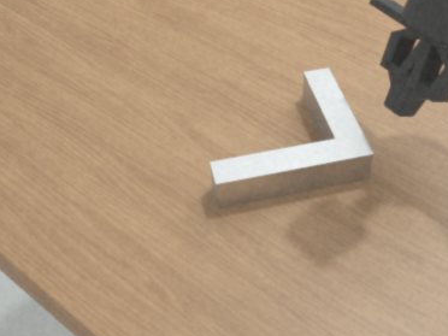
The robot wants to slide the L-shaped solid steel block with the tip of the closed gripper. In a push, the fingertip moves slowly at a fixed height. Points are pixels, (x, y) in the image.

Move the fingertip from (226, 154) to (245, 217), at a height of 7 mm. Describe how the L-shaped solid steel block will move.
It slides, and turns counterclockwise by about 40° (seen from above).

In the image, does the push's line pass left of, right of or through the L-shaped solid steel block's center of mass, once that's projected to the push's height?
Left of it

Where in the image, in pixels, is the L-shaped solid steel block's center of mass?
(308, 146)

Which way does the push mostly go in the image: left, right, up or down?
down
